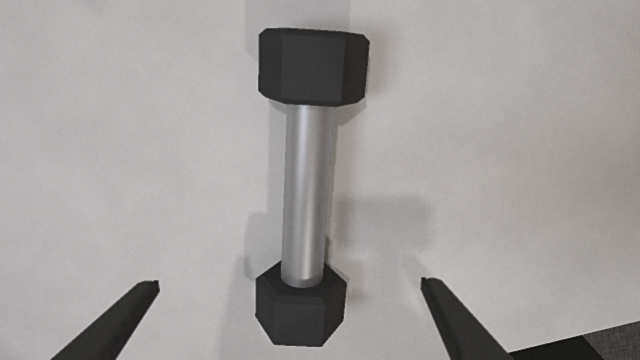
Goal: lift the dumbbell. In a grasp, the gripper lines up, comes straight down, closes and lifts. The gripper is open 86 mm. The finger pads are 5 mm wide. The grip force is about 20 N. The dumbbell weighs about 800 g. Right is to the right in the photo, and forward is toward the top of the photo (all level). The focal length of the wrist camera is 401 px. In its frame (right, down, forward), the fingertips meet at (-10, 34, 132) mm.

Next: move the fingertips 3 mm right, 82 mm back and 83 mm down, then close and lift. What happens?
It slips out as the fingers close.
